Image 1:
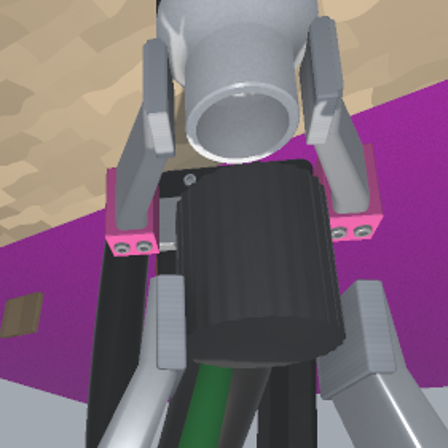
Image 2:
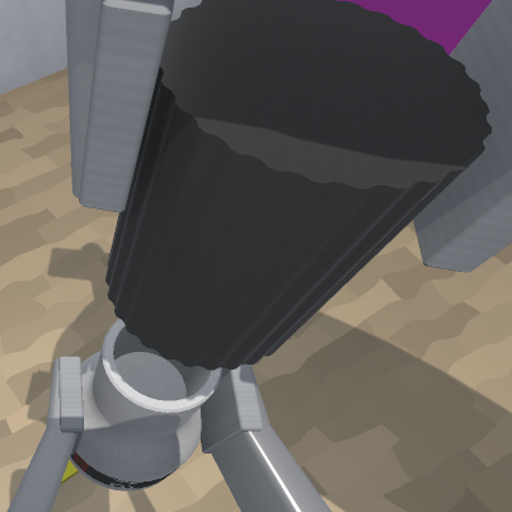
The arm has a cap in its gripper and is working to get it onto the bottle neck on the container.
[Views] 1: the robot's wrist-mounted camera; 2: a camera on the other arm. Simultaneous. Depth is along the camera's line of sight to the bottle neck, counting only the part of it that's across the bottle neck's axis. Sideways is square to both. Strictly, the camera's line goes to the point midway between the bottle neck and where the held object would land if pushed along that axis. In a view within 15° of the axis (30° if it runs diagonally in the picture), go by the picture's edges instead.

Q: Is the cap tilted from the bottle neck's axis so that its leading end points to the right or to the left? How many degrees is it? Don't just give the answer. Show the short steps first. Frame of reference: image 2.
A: Leading end at (200, 285)
30 mm back along its center line: (310, 89)
If it were straight, that would be at (309, 89)
The difference has a component of 1.1 px to the right
At about 10.27 px/mm, that's 1.1 / 10.27 = 0.1 mm
Its rear end leans asin(0.1 / 30) = 0° that way
So: 0°

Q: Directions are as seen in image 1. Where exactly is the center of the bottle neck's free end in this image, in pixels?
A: (242, 128)

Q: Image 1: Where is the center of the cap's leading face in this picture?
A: (248, 208)

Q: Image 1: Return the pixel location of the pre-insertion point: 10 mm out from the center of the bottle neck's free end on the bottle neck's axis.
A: (244, 164)

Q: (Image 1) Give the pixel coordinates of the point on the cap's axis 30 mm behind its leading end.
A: (258, 339)

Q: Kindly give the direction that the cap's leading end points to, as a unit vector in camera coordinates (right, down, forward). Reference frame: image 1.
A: [0.00, -0.94, 0.35]

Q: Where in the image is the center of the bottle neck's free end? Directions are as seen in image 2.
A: (162, 355)

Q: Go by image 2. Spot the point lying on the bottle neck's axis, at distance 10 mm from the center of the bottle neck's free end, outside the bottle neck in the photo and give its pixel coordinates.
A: (177, 329)

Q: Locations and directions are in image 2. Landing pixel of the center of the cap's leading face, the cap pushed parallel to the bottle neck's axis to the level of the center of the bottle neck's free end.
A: (163, 353)

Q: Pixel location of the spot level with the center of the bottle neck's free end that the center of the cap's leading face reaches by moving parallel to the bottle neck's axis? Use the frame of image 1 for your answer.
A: (243, 126)

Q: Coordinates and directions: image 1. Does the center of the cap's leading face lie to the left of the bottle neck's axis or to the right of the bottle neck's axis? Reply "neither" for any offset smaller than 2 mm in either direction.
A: neither

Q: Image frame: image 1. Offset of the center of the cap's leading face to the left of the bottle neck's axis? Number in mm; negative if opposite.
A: -0.2
